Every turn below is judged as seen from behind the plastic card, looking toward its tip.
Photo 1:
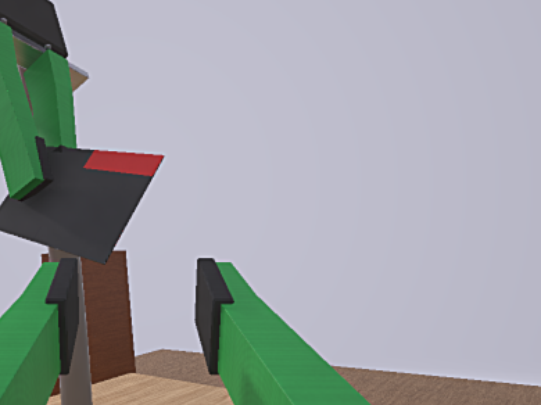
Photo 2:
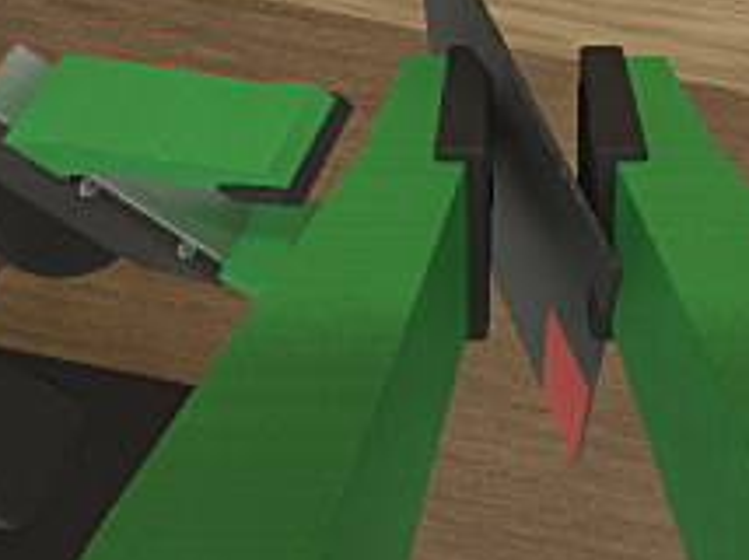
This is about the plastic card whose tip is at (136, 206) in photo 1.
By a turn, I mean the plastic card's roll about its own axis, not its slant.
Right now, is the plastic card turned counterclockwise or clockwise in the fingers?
counterclockwise
